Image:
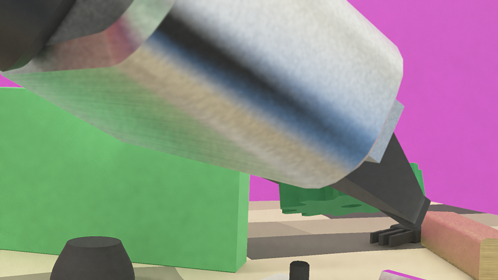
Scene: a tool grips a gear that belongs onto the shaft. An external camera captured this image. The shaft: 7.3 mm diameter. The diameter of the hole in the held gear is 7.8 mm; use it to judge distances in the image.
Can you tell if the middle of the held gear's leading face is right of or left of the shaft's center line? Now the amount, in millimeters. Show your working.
Lower end at [351, 206], shaft at [299, 262]
Gap along the axis ≈ 22.1 mm
Pushed straight on, it lands at [349, 265]
Its miss has a component of 49.3 px right
Scale that way ≈ 2.74 px/mm
Offset = 49.3 / 2.74 = 18.0 mm
Answer: 18.0 mm right
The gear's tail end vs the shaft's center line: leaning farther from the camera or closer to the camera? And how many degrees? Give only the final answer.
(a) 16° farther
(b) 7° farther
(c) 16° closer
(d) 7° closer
a
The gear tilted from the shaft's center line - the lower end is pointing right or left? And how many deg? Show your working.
Lower end at [351, 206]
10 mm back along its center line: [348, 179]
If it were straight, that would be at [352, 178]
The difference has a component of 3.8 px left
At about 2.76 px/mm, that's 3.8 / 2.76 = 1.4 mm
Its tail end leans asin(1.4 / 10) = 8° that way, so its lower end points right
Answer: 8° right
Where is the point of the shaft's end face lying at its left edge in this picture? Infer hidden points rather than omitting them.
[291, 262]
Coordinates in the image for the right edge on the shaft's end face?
[307, 263]
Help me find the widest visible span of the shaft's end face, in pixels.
16
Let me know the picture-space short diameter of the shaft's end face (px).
4
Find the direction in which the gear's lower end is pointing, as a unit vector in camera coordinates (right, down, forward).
[0.06, 0.96, -0.27]
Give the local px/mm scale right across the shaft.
2.7
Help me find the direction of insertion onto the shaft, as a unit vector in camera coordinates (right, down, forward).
[-0.04, 1.00, 0.02]
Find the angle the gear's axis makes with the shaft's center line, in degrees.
18
